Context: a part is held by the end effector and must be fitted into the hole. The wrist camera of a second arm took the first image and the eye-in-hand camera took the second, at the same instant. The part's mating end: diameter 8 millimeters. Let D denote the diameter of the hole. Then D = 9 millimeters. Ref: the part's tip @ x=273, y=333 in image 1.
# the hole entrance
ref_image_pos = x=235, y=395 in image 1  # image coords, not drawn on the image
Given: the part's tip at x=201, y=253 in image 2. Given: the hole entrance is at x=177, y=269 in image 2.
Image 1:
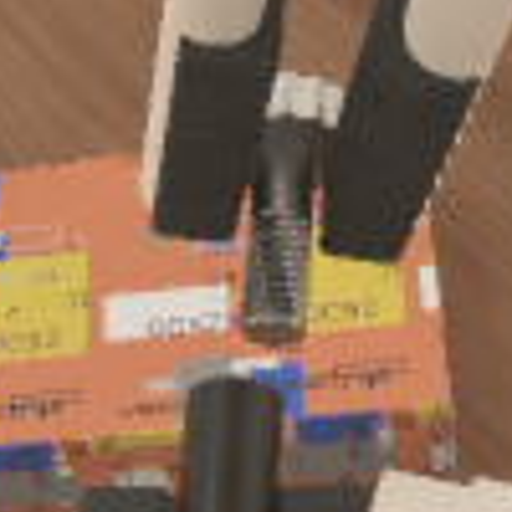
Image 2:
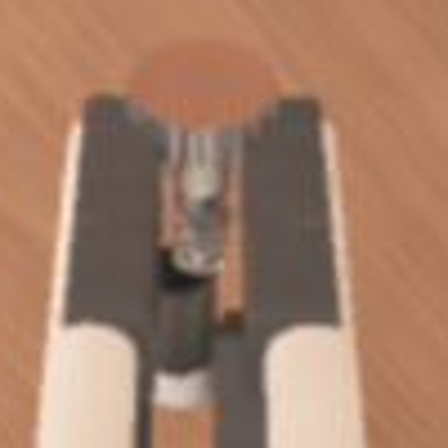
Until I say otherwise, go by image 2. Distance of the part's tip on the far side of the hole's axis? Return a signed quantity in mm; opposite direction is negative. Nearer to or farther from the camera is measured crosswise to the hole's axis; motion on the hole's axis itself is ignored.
-3.5
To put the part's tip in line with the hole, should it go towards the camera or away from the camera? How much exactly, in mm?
away, 3.5 mm
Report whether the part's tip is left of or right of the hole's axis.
right
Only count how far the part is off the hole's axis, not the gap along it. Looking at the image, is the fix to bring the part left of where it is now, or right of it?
The fix is to bring it left.
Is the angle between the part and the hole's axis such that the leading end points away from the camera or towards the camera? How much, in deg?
towards, 1°
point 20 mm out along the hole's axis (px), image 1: x=247, y=245
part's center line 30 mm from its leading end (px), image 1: x=287, y=119
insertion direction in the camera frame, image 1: [-0.07, 0.94, -0.33]
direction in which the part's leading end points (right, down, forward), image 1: [-0.06, 0.94, -0.34]
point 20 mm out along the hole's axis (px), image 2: x=176, y=167
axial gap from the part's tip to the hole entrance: 6.9 mm
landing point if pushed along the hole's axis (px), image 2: x=201, y=286
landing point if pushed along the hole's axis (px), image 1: x=269, y=387
